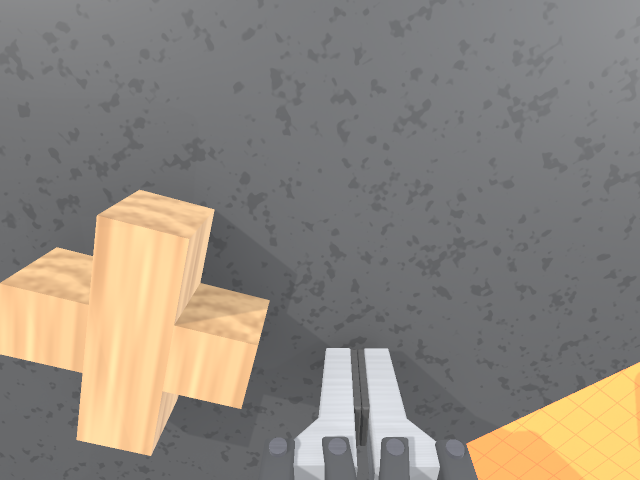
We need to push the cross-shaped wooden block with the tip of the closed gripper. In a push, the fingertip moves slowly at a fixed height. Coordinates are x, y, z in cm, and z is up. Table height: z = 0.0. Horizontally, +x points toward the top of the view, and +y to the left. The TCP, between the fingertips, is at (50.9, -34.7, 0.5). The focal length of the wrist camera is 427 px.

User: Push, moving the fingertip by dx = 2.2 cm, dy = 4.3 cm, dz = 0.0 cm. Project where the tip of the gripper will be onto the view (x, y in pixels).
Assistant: (226, 310)

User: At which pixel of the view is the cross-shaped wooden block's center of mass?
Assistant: (145, 324)

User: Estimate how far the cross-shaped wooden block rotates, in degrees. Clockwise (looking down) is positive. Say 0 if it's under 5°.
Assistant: -13
